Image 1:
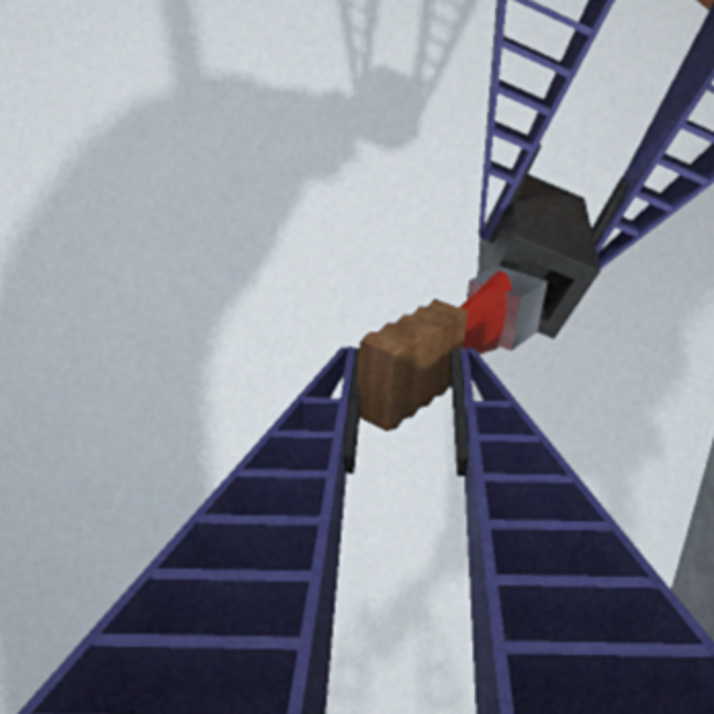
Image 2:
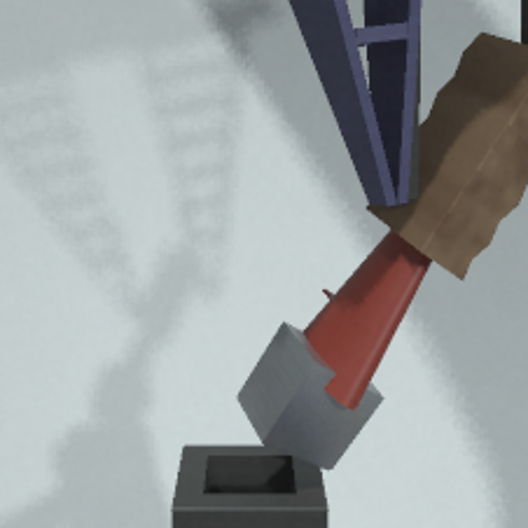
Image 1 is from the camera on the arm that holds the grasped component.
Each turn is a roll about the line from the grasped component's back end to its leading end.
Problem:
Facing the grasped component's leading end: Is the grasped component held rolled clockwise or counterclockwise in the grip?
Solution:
Counterclockwise

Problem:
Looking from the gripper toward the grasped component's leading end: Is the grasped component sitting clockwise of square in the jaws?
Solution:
Yes

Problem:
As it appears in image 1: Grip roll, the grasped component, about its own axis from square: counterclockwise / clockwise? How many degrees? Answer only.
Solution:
Clockwise, 5°
